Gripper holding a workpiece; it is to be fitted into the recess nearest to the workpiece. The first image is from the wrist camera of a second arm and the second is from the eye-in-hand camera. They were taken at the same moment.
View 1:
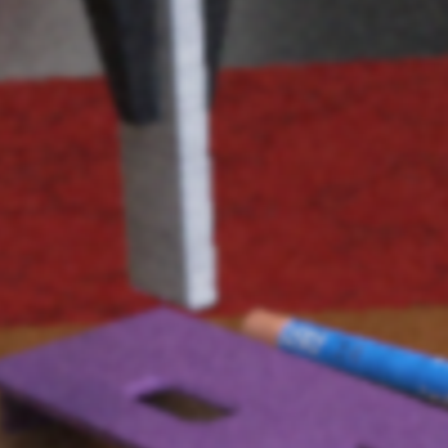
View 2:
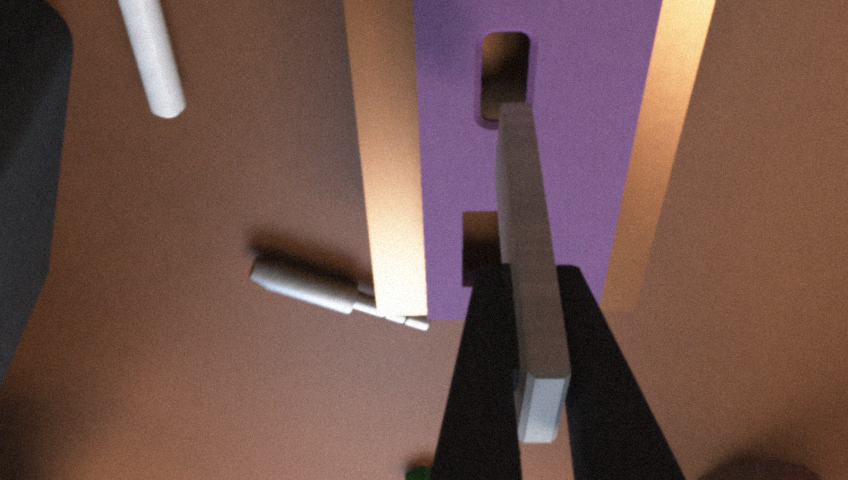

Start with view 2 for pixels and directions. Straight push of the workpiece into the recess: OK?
Yes. It's lined up and straight, so slide it straight in.
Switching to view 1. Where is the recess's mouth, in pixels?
(180, 399)
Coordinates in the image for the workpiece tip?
(171, 297)
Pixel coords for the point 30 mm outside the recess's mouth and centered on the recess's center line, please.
(171, 232)
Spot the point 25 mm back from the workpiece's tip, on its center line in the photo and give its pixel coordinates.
(163, 152)
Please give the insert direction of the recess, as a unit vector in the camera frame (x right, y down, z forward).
[0.05, 0.90, 0.42]
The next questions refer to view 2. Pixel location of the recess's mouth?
(504, 81)
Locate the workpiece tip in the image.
(512, 139)
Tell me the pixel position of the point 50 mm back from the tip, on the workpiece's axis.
(539, 374)
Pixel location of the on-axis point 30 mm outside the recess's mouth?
(516, 187)
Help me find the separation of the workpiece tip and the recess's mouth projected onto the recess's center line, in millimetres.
18.3 mm
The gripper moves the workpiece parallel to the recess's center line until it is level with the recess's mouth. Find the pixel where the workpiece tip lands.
(505, 78)
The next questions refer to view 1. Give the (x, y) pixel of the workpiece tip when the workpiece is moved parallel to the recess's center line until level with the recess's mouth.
(177, 397)
